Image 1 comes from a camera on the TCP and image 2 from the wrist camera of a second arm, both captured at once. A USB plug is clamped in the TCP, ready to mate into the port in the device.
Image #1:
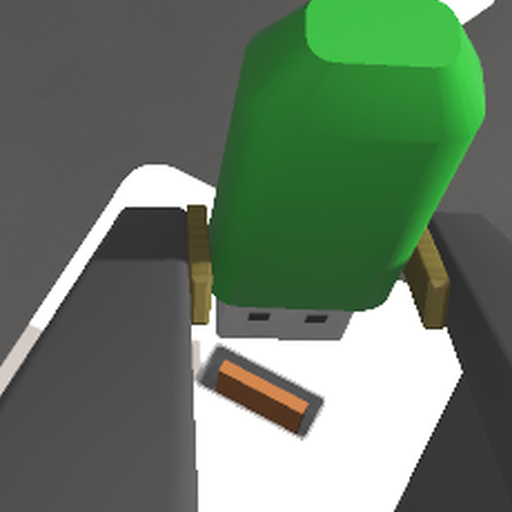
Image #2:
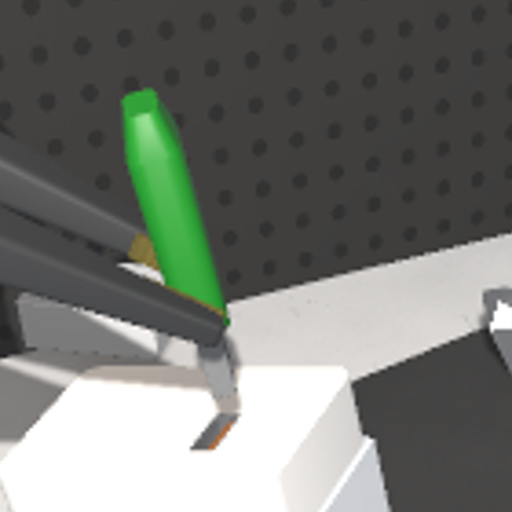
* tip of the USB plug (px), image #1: [278, 319]
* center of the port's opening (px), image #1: [260, 390]
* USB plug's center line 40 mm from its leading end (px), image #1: [360, 93]
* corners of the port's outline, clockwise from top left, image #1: [217, 344], [324, 399], [303, 438], [195, 381]
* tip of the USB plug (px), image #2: [222, 381]
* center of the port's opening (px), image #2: [215, 432]
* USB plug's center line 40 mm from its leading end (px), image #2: [154, 152]
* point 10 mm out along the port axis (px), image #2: [200, 380]
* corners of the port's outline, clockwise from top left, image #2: [217, 415], [240, 415], [213, 450], [189, 449]
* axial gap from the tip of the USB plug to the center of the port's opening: 9 mm
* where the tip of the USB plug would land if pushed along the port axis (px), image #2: [236, 430]
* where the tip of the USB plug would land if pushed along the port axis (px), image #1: [268, 356]
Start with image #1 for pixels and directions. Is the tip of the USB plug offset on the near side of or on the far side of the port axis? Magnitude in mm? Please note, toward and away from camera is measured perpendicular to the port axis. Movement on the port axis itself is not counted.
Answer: far side, 4 mm
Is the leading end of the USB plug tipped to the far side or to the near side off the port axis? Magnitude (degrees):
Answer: far side, 1°
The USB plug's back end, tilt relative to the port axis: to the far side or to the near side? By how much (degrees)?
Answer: near side, 1°
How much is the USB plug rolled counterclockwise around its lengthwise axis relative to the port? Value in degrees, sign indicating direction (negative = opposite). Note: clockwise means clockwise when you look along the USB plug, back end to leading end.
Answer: 28
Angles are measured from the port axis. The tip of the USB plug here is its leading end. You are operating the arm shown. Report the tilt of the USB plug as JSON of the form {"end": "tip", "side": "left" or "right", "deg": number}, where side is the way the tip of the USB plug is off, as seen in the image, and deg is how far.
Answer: {"end": "tip", "side": "left", "deg": 2}
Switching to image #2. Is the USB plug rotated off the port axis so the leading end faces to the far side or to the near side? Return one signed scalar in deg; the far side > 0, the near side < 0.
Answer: 2
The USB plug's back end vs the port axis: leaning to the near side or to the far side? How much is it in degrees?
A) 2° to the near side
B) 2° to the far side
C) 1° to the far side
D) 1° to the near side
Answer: A
